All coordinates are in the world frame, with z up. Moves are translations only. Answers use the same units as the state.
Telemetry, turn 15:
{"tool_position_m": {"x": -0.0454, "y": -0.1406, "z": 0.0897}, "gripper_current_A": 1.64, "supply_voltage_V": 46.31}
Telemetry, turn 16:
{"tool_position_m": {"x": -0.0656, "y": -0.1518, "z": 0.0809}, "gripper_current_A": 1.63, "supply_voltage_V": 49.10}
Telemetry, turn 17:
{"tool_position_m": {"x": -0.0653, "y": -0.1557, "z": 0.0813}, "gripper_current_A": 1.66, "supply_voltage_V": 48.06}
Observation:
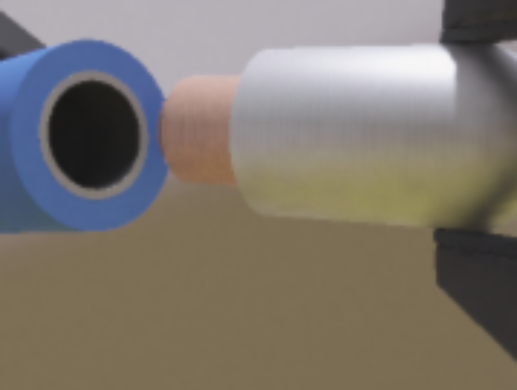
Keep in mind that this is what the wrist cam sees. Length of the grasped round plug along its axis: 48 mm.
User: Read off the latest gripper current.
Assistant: 1.66 A

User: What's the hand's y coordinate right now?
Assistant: -0.1557 m
